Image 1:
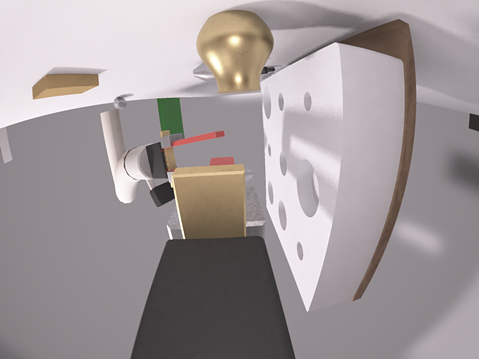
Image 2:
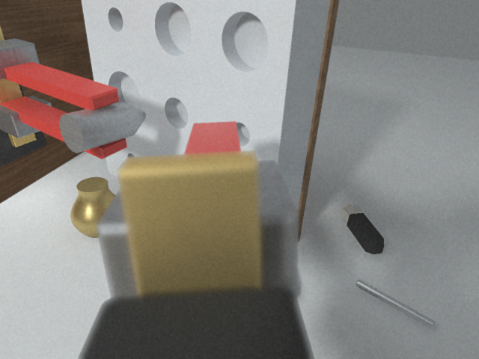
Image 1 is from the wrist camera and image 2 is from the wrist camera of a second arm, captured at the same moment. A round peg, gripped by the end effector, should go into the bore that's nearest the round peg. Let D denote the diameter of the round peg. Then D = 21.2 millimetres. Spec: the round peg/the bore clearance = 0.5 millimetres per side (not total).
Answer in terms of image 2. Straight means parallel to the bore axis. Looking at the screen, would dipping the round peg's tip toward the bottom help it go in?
No

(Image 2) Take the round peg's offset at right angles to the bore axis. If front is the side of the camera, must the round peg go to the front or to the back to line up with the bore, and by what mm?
To the back, 2.1 mm.

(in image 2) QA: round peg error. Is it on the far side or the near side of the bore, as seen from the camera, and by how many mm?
Near side, 2.1 mm

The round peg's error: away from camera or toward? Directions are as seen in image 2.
Toward the camera.

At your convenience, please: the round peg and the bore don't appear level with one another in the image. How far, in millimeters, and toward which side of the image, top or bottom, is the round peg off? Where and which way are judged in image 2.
Toward the top, 6.4 mm

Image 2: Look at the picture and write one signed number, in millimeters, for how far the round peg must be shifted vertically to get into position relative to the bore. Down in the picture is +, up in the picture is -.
+6.4 mm
